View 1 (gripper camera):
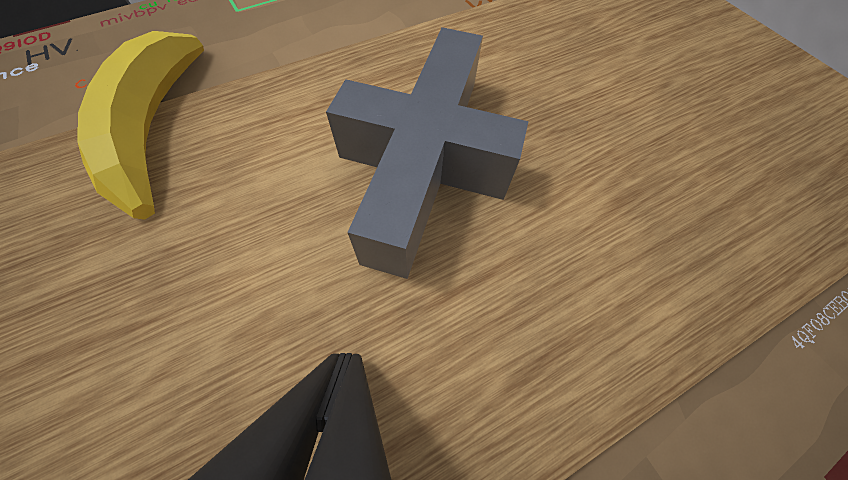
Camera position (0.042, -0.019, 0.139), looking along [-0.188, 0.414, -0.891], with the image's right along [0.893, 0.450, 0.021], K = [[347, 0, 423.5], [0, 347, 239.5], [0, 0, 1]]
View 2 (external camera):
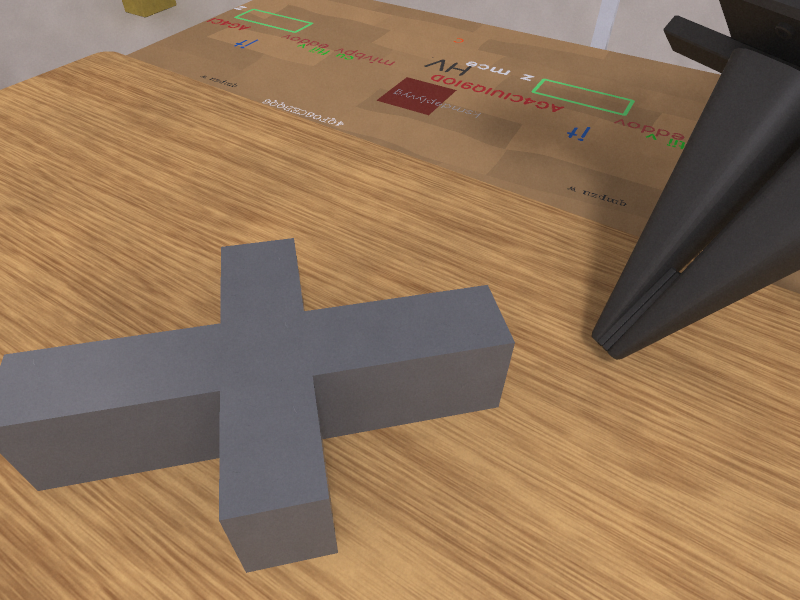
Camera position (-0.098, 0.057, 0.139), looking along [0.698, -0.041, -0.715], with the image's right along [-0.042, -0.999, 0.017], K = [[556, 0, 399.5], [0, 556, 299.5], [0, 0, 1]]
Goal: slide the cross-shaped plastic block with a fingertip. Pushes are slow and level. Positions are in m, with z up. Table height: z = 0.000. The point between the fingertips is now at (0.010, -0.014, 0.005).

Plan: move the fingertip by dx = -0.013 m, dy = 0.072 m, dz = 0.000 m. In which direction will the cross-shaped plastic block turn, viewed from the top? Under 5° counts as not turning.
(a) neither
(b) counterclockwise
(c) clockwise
a
